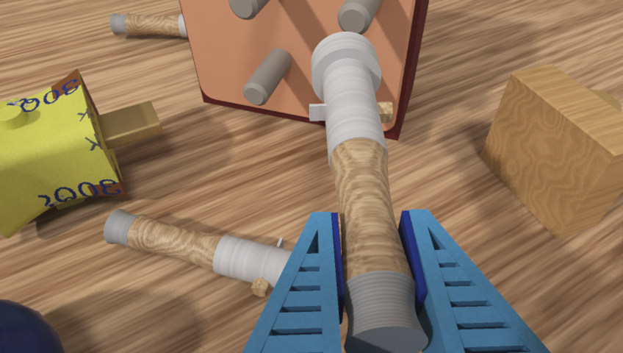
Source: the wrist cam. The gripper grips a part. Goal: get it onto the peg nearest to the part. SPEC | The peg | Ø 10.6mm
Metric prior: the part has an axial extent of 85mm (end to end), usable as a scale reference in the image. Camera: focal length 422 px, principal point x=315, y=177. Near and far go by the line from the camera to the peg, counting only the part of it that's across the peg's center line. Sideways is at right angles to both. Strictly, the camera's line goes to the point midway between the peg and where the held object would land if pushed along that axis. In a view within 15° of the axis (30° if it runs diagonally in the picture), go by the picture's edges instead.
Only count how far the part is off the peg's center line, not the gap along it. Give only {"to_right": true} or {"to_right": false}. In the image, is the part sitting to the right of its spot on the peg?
{"to_right": true}
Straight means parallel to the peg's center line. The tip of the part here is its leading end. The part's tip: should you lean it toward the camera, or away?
toward
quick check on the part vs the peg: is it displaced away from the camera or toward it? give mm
away from the camera, 5.1 mm
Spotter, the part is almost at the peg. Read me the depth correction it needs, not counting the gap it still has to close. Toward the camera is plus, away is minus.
+5.1 mm
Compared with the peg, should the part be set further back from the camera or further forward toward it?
Further forward
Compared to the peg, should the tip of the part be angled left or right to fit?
Right.
